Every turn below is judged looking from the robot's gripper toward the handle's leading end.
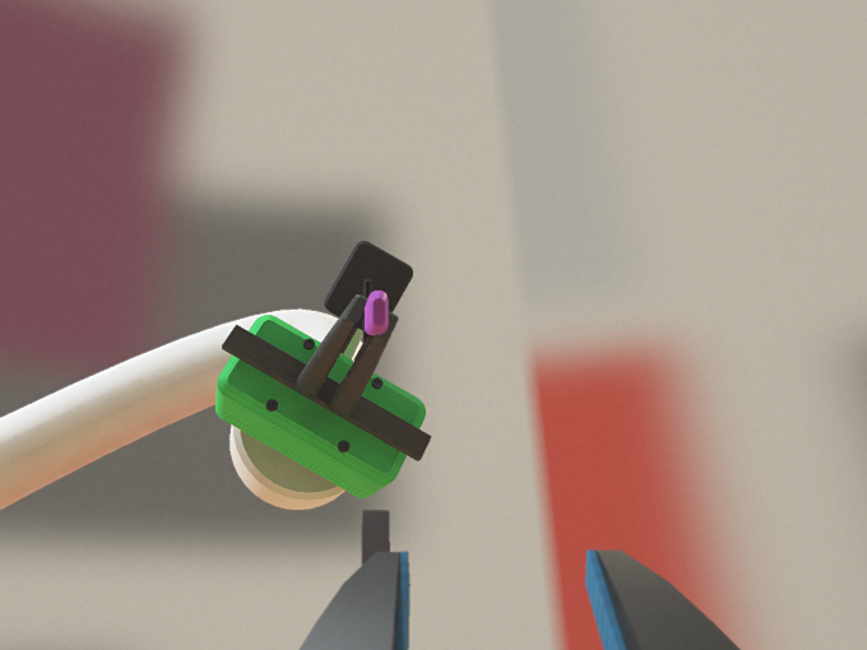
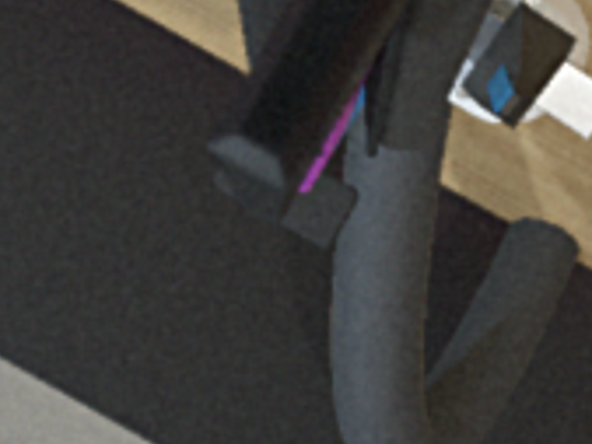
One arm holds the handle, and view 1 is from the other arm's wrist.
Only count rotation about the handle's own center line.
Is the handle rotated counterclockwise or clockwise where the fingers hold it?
Clockwise
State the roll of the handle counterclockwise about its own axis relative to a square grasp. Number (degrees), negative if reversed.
-30
